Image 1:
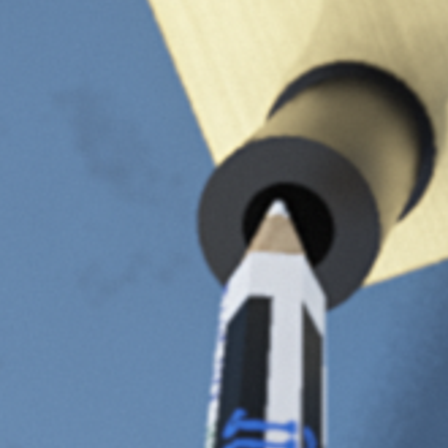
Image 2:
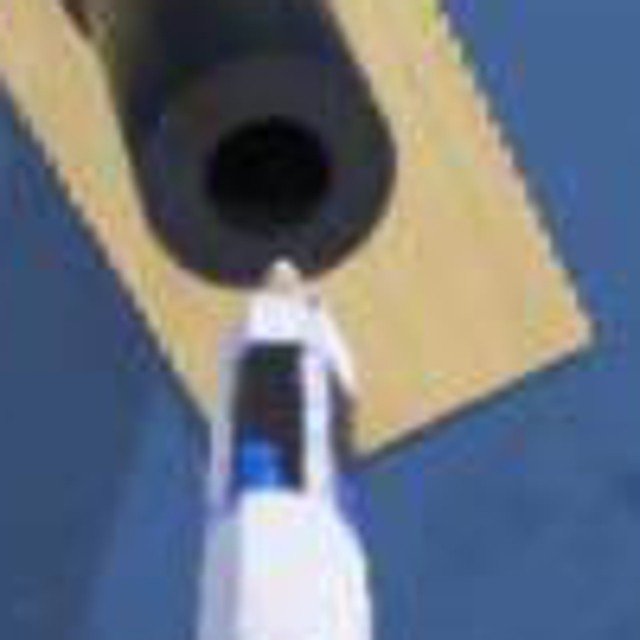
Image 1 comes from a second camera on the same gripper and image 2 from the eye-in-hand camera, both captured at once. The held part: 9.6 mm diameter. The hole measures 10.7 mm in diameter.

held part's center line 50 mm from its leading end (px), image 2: (283, 526)
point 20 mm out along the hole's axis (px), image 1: (251, 276)
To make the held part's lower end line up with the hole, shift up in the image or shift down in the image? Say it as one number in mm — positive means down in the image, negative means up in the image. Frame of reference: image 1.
4
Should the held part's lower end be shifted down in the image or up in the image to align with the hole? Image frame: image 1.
down
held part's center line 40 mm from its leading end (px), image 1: (268, 408)
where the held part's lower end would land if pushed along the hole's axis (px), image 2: (268, 224)
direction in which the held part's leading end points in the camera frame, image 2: [0.00, -0.43, 0.90]
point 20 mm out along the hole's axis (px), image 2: (315, 302)
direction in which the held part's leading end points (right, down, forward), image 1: [-0.01, -0.52, 0.86]
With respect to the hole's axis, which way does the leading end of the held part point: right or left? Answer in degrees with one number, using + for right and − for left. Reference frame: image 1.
-9
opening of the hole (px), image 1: (288, 228)
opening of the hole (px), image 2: (268, 177)
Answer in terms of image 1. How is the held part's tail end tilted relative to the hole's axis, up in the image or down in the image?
down
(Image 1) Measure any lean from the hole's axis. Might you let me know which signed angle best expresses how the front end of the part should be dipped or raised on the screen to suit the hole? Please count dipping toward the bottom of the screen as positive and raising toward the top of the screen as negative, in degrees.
+12°
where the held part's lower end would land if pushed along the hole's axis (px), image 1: (290, 191)
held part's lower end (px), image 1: (278, 206)
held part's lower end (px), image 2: (283, 267)
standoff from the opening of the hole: 7 mm
